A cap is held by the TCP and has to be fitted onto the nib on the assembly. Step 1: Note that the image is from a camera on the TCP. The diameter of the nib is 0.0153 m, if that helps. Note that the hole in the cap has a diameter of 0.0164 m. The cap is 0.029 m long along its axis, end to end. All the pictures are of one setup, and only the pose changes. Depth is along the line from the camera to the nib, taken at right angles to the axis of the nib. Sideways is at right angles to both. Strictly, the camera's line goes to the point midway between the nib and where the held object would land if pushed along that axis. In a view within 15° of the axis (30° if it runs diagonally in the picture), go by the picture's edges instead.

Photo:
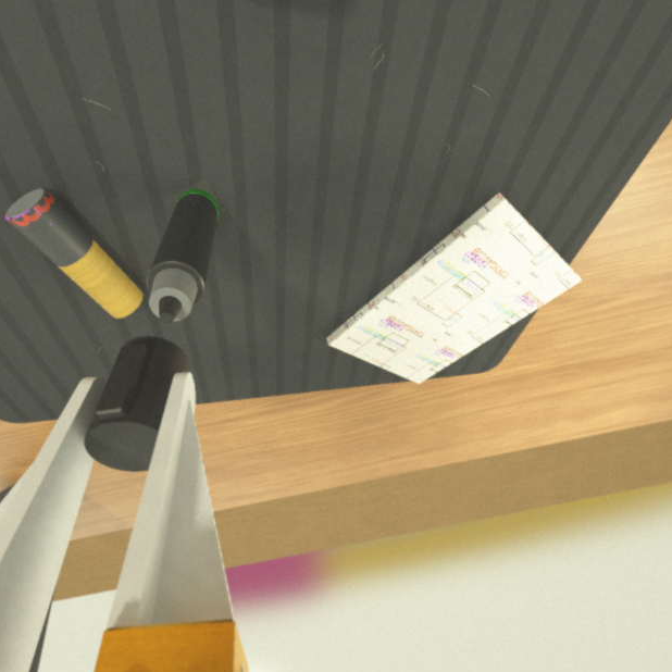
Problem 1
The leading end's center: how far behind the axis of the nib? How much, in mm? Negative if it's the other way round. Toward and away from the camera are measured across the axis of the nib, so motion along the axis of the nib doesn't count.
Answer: 0
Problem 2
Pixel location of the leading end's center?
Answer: [154, 361]
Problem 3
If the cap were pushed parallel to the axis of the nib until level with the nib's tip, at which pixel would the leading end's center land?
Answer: [166, 318]
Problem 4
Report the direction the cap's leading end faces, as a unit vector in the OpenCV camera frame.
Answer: [-0.06, -0.63, 0.78]

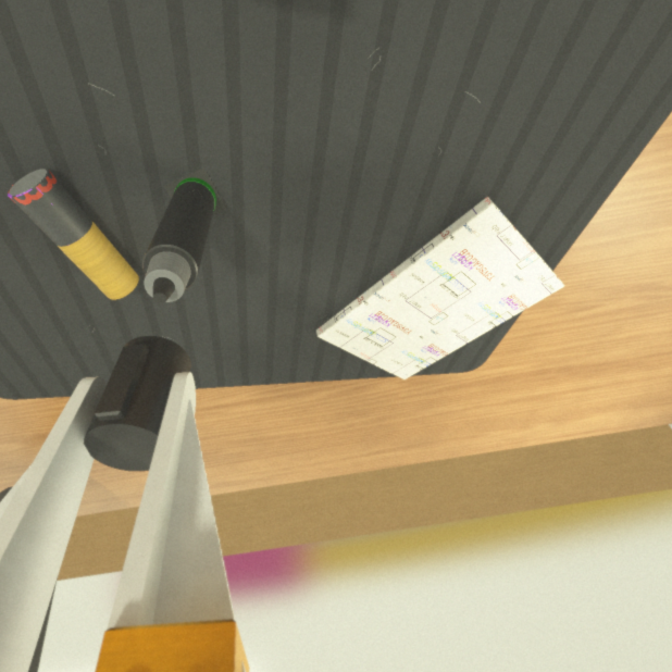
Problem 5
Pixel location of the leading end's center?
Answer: [156, 360]
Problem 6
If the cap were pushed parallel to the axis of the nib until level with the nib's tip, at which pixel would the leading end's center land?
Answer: [175, 298]
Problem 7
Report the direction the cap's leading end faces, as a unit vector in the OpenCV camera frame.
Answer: [-0.01, -0.65, 0.76]

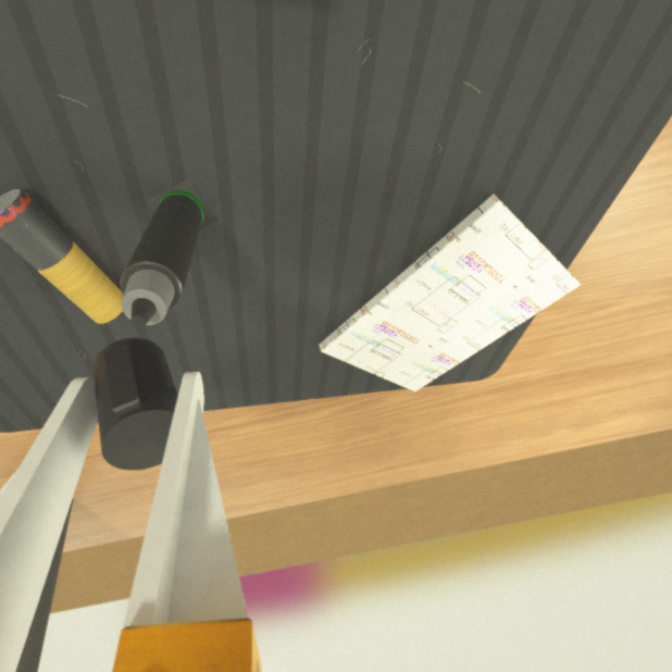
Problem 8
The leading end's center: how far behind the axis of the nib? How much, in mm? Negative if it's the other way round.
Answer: 4
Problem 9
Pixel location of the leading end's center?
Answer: [130, 365]
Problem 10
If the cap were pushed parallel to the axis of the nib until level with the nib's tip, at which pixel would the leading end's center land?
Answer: [142, 333]
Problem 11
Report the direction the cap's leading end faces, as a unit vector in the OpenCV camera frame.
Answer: [-0.41, -0.54, 0.73]

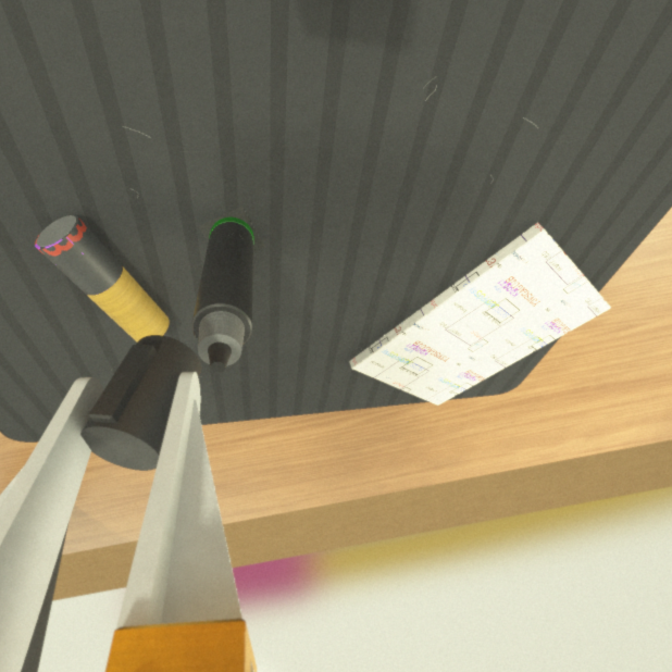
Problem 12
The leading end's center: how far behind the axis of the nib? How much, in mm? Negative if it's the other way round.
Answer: -5
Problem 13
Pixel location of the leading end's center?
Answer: [169, 358]
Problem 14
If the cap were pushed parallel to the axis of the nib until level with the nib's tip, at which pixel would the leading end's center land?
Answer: [171, 347]
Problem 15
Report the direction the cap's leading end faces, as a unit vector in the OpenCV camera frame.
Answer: [0.19, -0.69, 0.70]

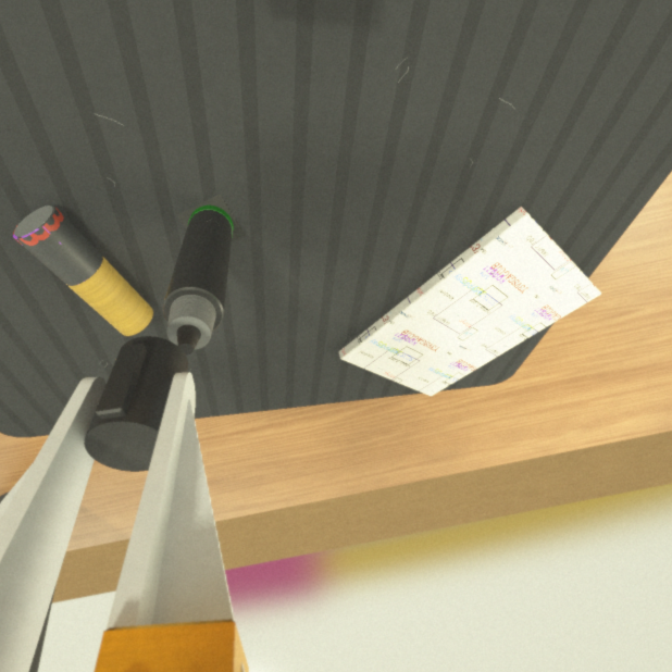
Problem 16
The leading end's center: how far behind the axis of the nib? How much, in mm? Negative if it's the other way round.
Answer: -1
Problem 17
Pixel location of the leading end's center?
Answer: [154, 361]
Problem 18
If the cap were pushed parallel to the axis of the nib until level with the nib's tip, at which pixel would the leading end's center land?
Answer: [159, 341]
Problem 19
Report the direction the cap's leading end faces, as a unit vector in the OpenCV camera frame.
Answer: [-0.06, -0.63, 0.78]

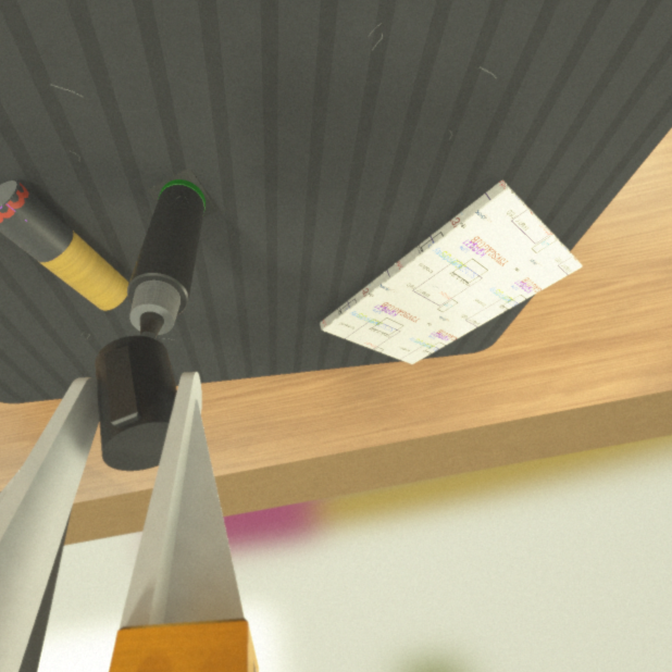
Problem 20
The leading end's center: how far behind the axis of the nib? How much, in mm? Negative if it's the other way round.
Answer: -4
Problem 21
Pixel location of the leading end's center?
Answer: [132, 360]
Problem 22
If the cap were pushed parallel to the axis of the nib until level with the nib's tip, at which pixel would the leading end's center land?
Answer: [142, 327]
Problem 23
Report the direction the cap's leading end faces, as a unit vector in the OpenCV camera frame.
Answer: [-0.36, -0.66, 0.65]

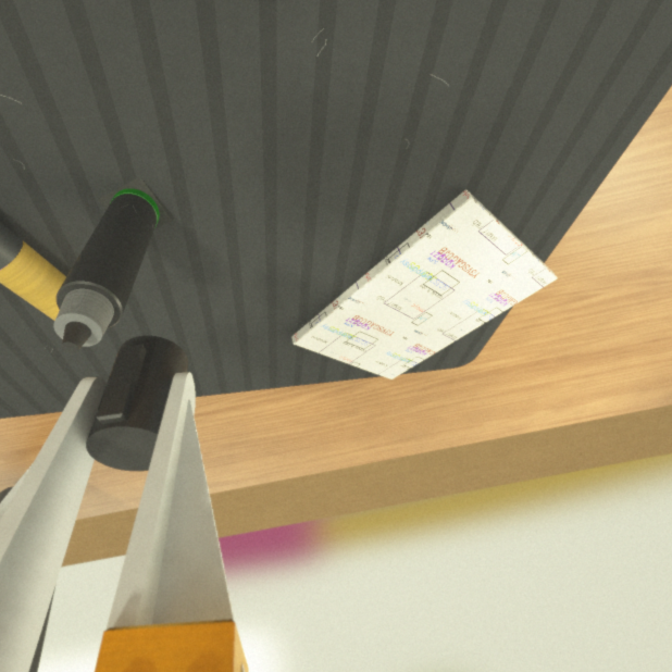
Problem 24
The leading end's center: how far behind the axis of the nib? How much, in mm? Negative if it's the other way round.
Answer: -13
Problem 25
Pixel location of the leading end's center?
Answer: [153, 359]
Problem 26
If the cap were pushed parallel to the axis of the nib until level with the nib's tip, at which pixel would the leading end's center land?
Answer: [157, 342]
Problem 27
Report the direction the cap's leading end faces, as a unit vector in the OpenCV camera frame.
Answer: [-0.06, -0.68, 0.73]
